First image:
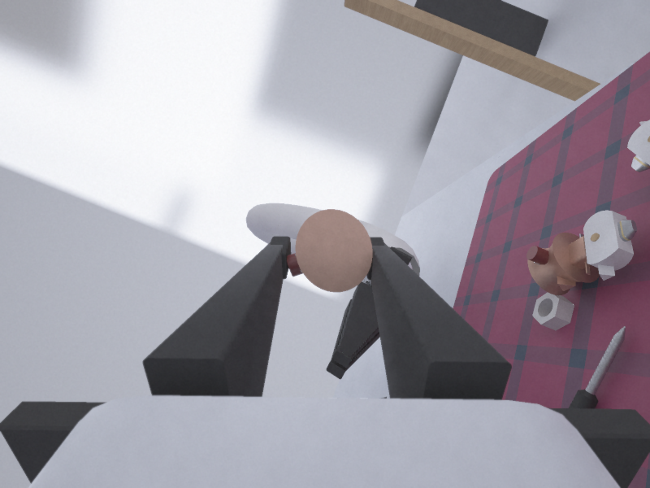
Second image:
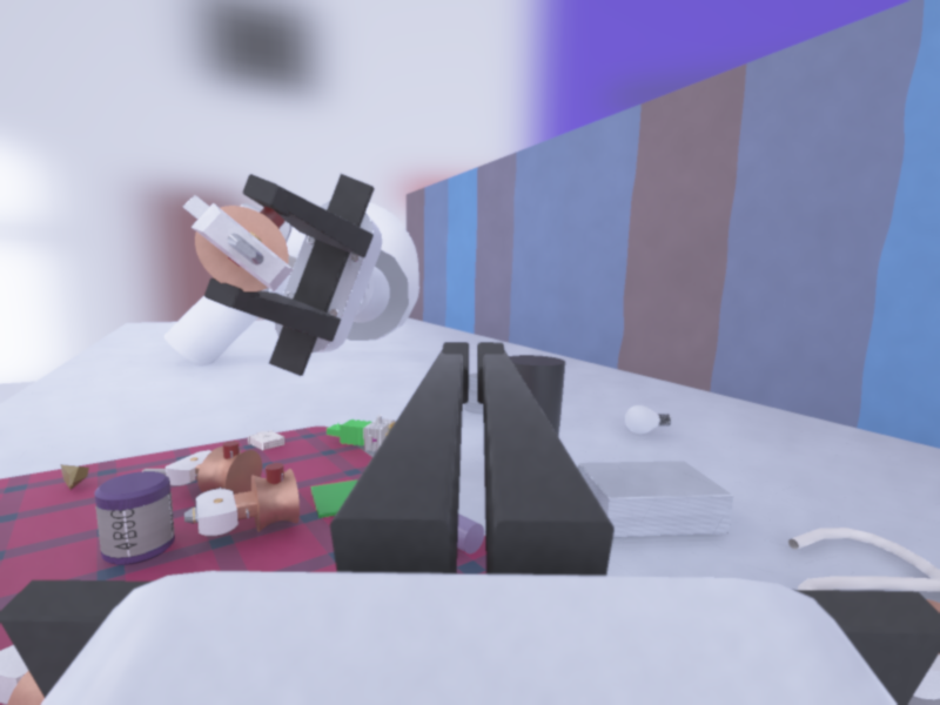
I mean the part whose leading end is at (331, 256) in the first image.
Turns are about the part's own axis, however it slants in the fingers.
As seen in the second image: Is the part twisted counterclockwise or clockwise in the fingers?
clockwise
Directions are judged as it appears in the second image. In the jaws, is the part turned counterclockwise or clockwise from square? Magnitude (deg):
19° clockwise
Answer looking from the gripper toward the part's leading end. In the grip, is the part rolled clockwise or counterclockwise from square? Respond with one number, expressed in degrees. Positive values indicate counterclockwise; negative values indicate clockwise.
19
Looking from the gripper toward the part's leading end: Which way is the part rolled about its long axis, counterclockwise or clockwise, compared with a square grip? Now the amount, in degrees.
19° counterclockwise
